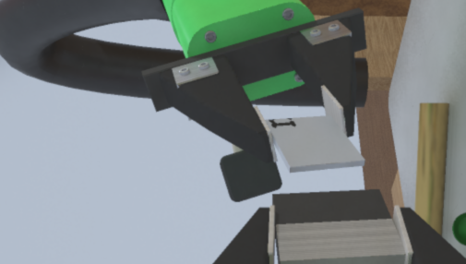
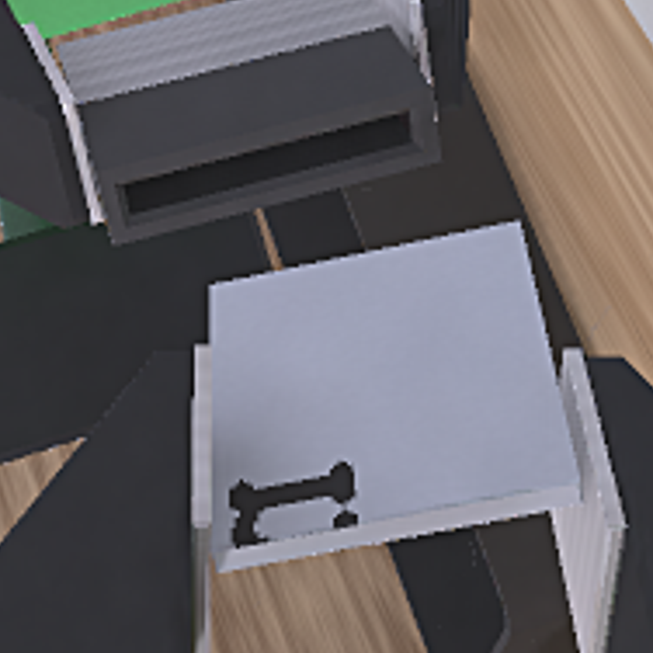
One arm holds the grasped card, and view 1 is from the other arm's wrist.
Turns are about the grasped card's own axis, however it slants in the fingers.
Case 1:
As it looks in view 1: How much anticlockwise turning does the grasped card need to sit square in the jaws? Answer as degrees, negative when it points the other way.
15
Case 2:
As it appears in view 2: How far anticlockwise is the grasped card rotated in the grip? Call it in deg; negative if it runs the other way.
15
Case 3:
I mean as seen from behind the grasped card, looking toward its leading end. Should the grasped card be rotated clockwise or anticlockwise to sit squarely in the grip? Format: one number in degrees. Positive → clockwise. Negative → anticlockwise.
15
